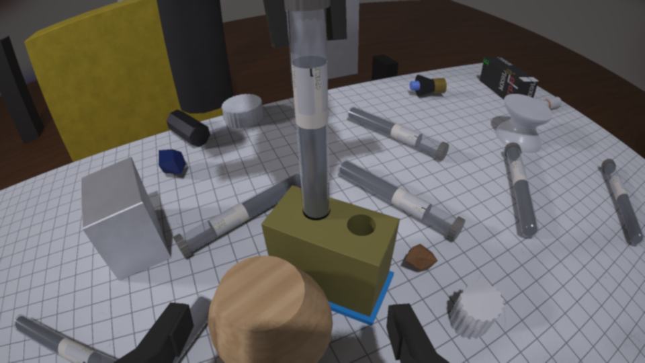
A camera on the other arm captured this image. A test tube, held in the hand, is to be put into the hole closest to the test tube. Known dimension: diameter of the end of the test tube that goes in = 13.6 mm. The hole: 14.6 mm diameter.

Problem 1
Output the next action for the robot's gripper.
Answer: It's lined up and straight, so guide it straight in.
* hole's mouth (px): (316, 210)
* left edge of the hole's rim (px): (302, 211)
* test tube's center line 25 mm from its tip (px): (314, 172)
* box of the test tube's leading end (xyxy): [305, 201, 328, 218]
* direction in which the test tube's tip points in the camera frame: [0.03, 0.76, 0.65]
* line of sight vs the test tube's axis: 45°
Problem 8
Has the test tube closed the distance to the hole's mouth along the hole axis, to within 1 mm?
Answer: yes
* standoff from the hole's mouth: 0.6 mm
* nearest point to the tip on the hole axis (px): (316, 209)
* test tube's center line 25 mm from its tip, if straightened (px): (314, 172)
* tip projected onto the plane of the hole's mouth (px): (316, 210)
